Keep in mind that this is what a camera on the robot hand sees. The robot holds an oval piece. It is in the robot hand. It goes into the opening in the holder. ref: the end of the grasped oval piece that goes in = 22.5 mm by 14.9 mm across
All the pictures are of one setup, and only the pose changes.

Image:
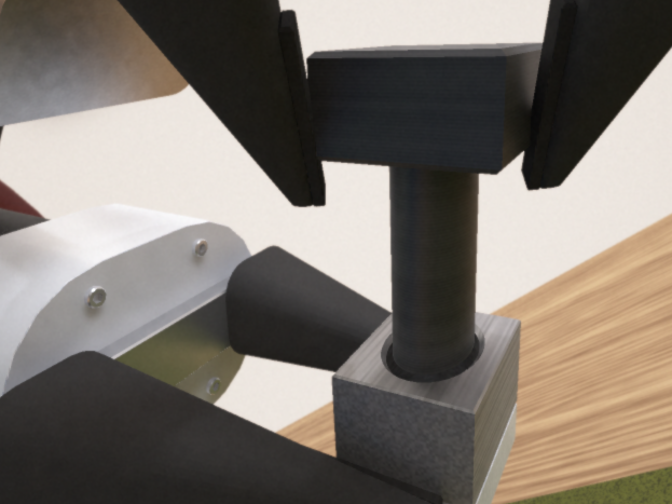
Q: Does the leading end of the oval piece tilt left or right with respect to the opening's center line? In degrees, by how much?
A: 0 degrees
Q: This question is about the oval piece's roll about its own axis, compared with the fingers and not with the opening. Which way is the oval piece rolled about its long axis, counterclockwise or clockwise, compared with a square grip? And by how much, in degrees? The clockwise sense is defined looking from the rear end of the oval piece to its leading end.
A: 26 degrees clockwise
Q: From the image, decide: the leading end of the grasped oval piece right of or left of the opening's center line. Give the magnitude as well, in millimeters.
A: 0.1 mm right
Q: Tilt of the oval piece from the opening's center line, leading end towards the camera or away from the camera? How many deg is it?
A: 0 degrees
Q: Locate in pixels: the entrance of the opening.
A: (433,344)
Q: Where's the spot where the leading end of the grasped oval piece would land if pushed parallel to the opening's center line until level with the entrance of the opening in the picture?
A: (434,344)

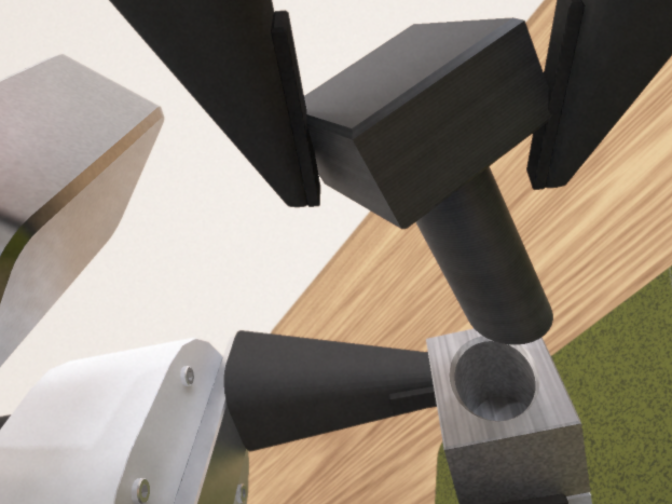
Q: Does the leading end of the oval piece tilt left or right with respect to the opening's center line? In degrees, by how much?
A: 12 degrees right
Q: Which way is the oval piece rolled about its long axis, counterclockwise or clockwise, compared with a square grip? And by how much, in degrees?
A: 27 degrees counterclockwise
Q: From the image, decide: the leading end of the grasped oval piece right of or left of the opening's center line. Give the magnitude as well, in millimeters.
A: 5.4 mm right
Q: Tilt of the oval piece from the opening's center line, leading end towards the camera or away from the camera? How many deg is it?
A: 5 degrees away
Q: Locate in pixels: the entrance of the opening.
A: (493,374)
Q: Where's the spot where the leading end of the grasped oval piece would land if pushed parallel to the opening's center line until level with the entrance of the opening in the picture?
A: (518,372)

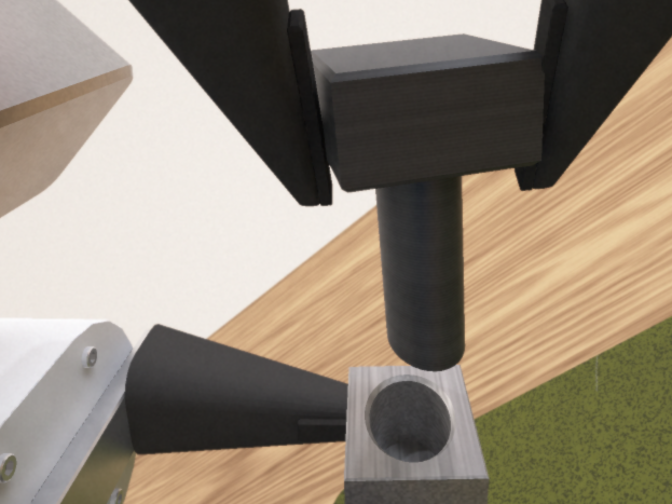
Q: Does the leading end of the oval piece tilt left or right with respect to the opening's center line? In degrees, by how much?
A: 3 degrees right
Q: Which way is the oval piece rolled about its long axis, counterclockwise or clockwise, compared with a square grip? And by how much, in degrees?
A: 12 degrees counterclockwise
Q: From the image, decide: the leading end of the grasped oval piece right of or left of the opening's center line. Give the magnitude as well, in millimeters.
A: 2.9 mm right
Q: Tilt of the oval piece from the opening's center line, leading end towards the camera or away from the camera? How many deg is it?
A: 2 degrees away
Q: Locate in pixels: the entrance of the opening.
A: (409,414)
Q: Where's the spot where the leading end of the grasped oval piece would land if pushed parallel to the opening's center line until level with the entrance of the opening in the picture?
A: (423,410)

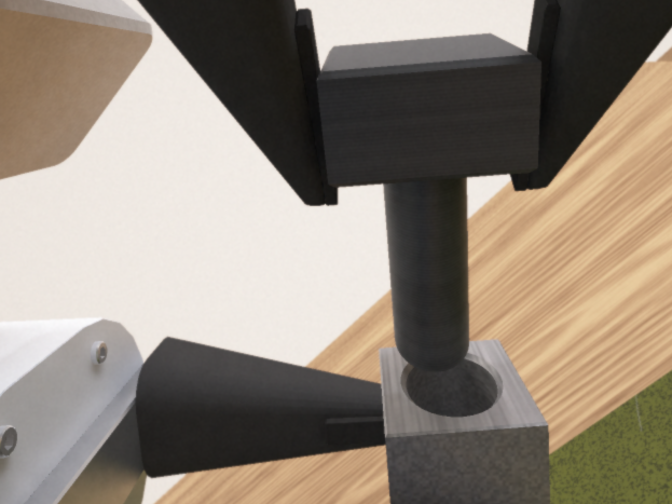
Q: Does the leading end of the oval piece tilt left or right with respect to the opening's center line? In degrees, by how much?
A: 1 degree left
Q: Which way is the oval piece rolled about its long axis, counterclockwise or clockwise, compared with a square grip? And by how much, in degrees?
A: 0 degrees
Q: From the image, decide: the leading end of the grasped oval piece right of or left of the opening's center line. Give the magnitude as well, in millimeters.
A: 3.3 mm left
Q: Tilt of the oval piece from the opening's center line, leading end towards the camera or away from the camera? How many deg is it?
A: 12 degrees away
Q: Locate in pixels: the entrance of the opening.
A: (450,379)
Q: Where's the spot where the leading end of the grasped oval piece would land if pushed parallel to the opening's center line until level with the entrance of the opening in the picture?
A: (433,364)

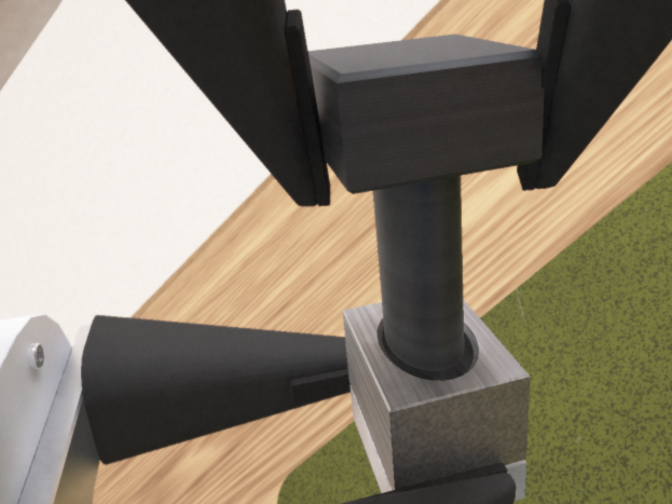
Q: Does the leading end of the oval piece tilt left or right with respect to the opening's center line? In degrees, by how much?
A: 1 degree right
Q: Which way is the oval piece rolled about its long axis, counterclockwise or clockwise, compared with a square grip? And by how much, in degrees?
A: 15 degrees counterclockwise
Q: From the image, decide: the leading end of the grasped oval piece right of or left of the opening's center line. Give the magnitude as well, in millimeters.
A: 0.6 mm left
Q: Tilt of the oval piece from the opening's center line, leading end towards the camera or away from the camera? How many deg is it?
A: 0 degrees
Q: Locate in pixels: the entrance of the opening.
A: (426,338)
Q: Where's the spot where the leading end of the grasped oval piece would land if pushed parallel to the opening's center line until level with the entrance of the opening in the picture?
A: (423,337)

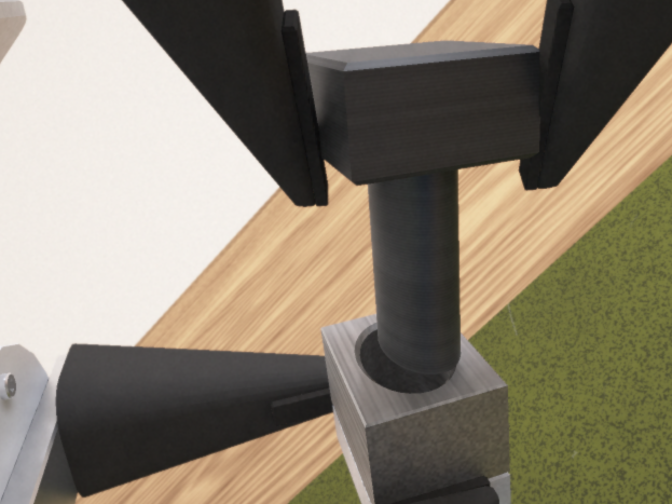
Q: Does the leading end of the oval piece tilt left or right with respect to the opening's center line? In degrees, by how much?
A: 2 degrees left
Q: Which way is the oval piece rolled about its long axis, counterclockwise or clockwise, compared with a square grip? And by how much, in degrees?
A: 19 degrees counterclockwise
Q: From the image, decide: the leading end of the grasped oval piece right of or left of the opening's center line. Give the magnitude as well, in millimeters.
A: 2.9 mm right
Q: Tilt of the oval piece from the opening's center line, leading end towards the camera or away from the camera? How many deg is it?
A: 1 degree towards
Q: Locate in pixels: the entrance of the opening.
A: (403,352)
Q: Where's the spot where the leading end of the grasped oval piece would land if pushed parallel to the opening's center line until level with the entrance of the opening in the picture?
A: (418,349)
